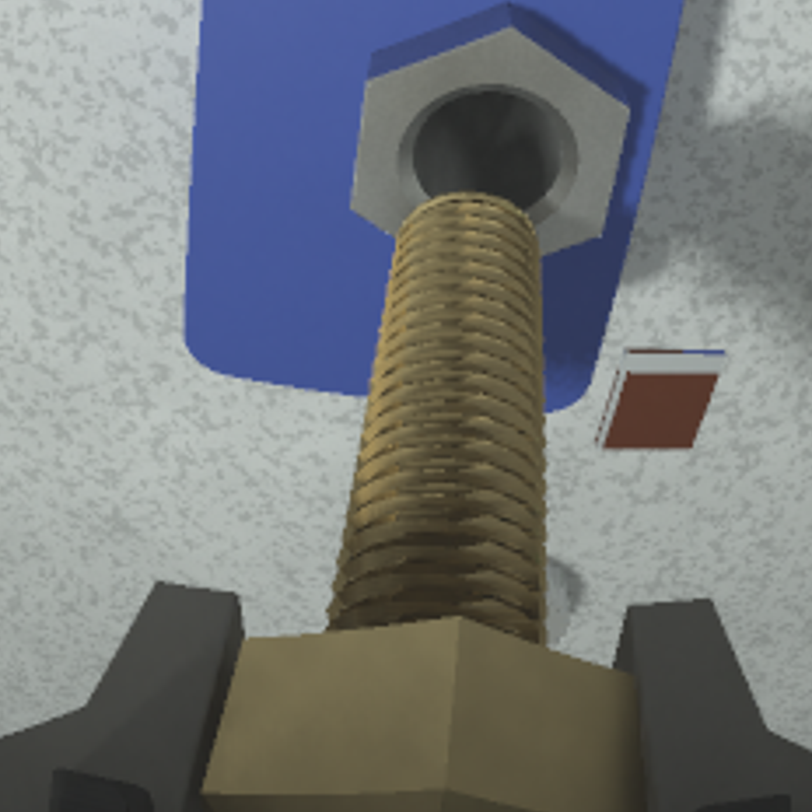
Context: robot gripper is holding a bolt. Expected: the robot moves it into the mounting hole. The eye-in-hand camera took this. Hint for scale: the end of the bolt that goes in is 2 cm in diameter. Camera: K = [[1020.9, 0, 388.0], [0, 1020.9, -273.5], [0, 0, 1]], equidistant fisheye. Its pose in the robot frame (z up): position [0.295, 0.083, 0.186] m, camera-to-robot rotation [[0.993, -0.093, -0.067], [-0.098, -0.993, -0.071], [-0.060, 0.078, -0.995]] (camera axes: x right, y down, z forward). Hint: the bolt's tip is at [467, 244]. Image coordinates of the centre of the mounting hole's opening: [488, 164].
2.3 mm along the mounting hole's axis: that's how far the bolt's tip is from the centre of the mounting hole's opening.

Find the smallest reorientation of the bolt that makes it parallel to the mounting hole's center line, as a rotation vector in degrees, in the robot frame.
[-4, 3, 0]

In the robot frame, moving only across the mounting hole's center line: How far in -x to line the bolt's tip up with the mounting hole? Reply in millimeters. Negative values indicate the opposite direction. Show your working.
Move right ≈ 3.1 mm, along [1.00, -0.04, 0.00]
Move away from the camera ≈ -11.5 mm, along [-0.04, -1.00, 0.00]
x: 3.1 × 1.0 + -11.5 × -0.04 = 3.6 mm
Answer: -3.6

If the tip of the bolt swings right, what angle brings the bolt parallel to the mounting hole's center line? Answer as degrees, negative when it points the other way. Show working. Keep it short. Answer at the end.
Tip at [467, 244]
50 mm back along its center line: [445, 531]
If it were straight, that would be at [470, 510]
The difference has a component of 26.2 px left
At about 10.41 px/mm, that's 26.2 / 10.41 = 2.5 mm
Its back end leans asin(2.5 / 50) = 3° that way, so its tip points right
Answer: -3

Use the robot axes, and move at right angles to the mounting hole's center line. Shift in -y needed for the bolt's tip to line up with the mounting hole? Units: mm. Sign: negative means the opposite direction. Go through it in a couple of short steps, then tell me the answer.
Move right ≈ 3.1 mm, along [1.00, -0.04, 0.00]
Move away from the camera ≈ -11.5 mm, along [-0.04, -1.00, 0.00]
y: 3.1 × -0.04 + -11.5 × -1.0 = 11.4 mm
Answer: -11.4

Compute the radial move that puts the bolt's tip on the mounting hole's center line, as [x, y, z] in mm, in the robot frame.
[3.6, 11.4, 0.0]

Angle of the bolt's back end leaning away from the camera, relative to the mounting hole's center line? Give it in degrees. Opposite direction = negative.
4

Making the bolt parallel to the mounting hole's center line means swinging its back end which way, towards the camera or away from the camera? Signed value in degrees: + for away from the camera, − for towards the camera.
-4

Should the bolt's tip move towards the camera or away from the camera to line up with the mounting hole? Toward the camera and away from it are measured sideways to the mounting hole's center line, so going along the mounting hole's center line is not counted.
towards

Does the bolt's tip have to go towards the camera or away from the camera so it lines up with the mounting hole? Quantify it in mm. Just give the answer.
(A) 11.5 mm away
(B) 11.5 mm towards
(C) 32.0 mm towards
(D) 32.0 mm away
B

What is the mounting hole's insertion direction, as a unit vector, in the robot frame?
[0.00, 0.00, -1.00]

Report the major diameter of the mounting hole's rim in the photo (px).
152

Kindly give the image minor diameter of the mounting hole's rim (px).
128

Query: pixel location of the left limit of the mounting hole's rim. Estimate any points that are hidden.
[411, 167]

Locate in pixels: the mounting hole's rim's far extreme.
[490, 227]

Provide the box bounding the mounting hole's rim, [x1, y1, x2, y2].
[411, 97, 563, 227]

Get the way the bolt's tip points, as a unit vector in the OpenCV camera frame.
[0.11, -0.15, 0.98]

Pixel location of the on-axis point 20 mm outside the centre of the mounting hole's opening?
[492, 244]

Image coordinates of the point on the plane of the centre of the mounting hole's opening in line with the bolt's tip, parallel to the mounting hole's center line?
[467, 235]
